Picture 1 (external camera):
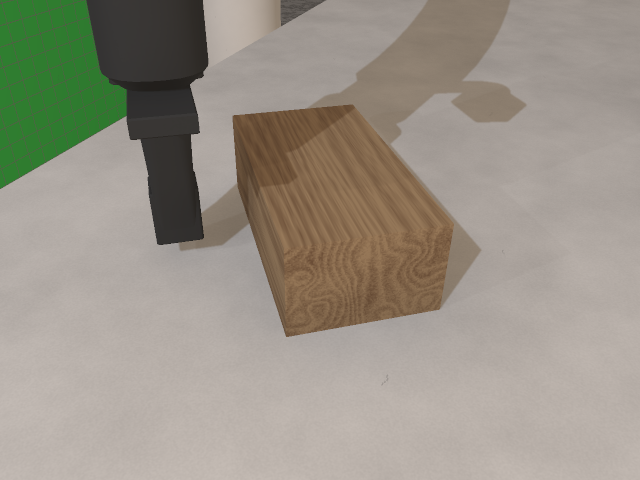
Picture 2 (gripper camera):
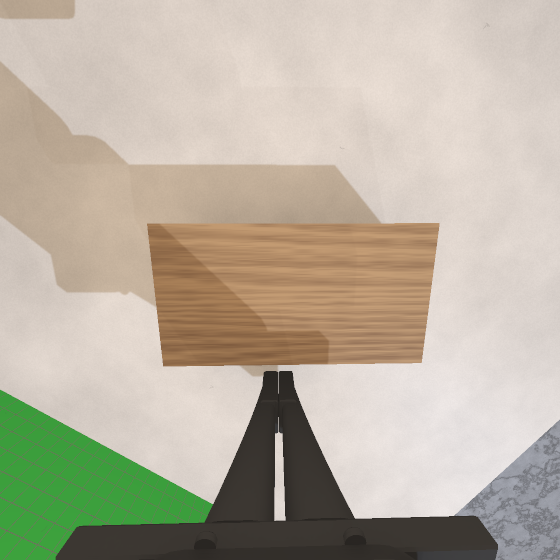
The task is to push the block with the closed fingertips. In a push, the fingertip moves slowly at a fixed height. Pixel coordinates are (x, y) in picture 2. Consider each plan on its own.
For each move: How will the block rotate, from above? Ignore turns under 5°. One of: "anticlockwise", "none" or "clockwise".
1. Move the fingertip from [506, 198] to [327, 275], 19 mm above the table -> none
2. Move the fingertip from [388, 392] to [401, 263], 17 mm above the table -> anticlockwise
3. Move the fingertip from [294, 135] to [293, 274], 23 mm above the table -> none
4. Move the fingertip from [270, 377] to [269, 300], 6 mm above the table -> clockwise
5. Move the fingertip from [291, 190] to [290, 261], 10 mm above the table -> none
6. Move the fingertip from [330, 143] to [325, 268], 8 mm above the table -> clockwise
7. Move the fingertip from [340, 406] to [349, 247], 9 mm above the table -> anticlockwise
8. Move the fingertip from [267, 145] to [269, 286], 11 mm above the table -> anticlockwise
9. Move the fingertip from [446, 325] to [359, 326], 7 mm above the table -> clockwise
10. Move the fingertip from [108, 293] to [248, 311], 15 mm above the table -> anticlockwise
